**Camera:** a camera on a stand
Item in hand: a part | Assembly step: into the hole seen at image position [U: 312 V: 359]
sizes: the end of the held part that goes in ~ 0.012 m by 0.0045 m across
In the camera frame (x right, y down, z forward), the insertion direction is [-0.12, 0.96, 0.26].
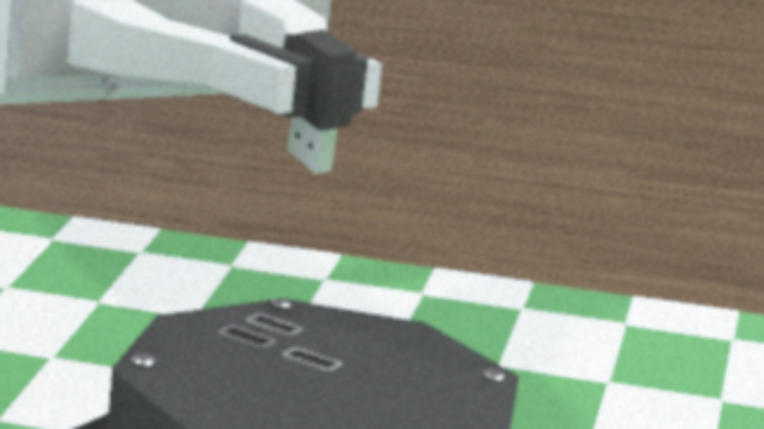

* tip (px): (308, 160)
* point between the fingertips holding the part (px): (329, 87)
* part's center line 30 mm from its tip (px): (326, 43)
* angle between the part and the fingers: 101°
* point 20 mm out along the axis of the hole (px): (321, 283)
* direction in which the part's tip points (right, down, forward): [-0.15, 0.87, 0.46]
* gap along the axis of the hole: 53.7 mm
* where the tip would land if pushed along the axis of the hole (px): (284, 373)
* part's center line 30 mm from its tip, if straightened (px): (323, 34)
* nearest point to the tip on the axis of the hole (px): (336, 151)

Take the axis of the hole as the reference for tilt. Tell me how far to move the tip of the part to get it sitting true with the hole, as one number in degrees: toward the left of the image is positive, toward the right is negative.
-2°

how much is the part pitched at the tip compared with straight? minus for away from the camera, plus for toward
-13°

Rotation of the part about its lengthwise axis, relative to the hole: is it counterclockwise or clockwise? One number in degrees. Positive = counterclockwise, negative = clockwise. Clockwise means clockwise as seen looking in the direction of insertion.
-20

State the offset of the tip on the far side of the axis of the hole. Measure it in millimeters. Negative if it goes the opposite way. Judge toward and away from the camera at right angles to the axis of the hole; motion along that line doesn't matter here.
-11.5

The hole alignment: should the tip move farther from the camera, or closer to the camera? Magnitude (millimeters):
farther, 11.5 mm

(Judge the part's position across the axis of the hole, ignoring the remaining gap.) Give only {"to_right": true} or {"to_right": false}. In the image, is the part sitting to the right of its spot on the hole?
{"to_right": false}

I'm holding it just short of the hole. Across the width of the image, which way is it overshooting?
To the left.
